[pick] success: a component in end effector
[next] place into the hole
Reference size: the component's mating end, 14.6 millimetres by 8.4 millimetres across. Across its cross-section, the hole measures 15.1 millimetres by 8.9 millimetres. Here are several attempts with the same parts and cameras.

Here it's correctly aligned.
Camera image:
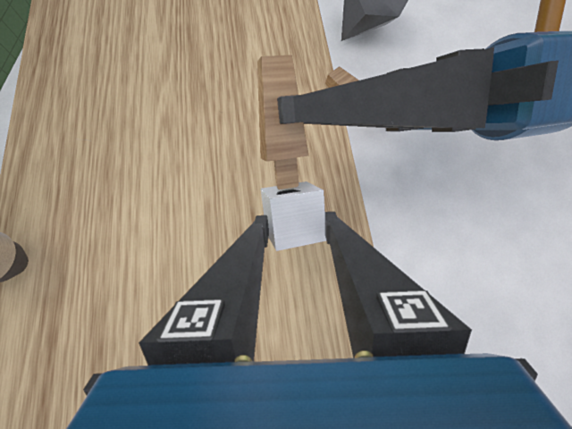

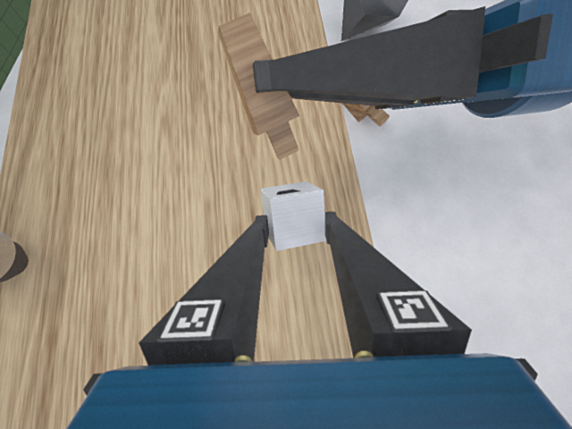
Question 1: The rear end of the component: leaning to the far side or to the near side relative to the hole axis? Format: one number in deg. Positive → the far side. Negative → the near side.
-7
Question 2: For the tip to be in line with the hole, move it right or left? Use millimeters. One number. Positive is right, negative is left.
-2.4
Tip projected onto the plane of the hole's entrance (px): [290, 191]
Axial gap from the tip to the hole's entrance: 23.4 mm

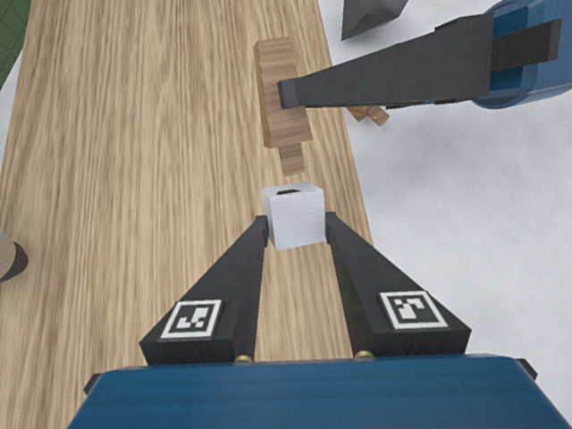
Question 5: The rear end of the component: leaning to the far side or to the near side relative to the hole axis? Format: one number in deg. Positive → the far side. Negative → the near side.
-2
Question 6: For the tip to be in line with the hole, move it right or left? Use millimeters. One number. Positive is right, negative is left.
-4.7
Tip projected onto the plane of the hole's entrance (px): [294, 190]
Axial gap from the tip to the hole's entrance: 11.2 mm

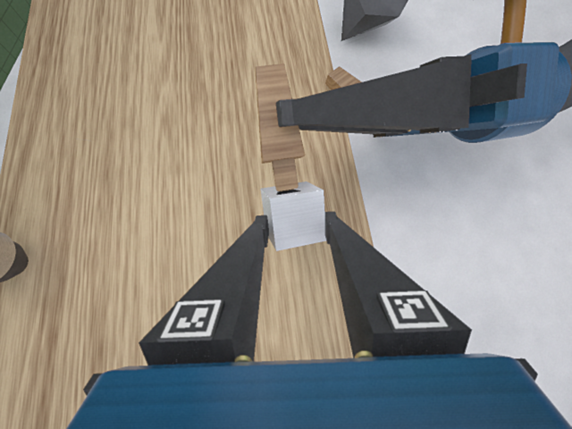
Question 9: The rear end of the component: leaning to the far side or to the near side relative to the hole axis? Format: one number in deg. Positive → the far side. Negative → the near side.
11
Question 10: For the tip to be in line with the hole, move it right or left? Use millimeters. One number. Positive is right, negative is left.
0.2
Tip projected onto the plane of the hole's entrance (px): [287, 191]
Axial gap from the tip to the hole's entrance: 1.4 mm
